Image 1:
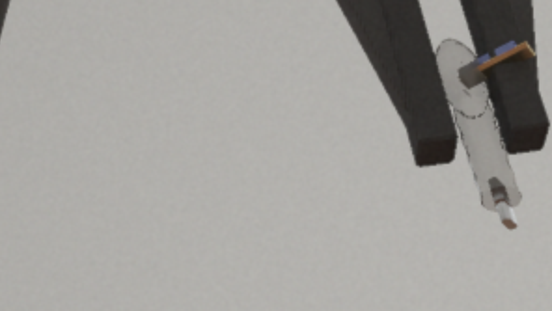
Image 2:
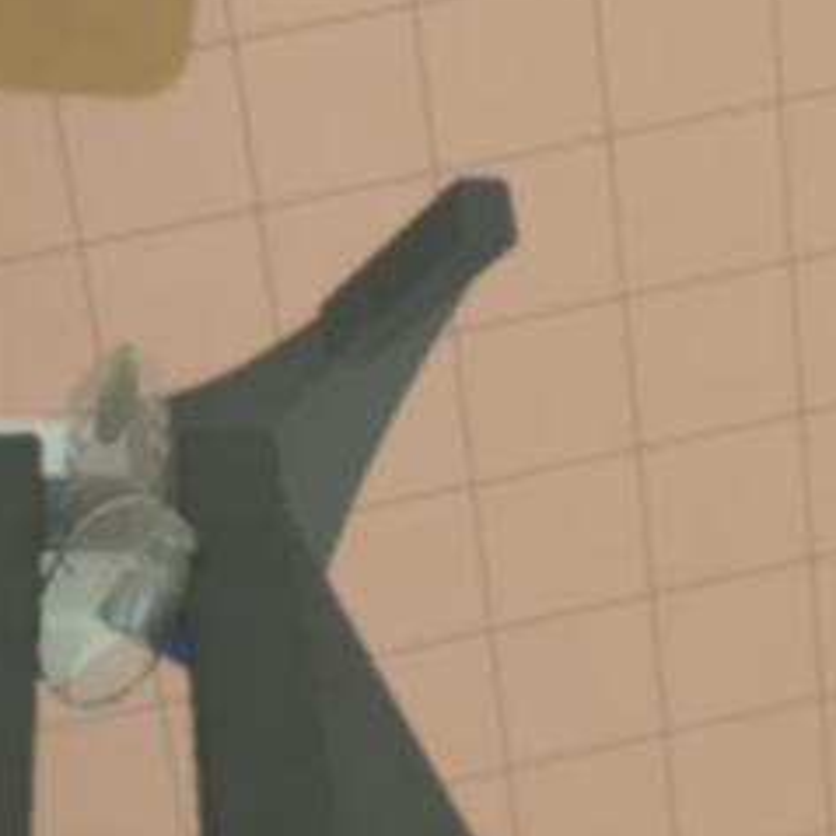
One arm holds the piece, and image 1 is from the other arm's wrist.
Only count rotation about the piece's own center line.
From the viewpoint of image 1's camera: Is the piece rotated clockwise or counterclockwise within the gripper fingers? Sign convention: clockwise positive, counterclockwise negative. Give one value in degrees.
-32.0
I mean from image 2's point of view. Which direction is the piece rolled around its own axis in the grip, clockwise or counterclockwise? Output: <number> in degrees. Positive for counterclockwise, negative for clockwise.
-32.0
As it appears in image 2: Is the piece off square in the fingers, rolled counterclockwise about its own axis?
no
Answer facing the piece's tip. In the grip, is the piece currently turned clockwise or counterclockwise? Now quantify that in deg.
counterclockwise, 32.0 deg
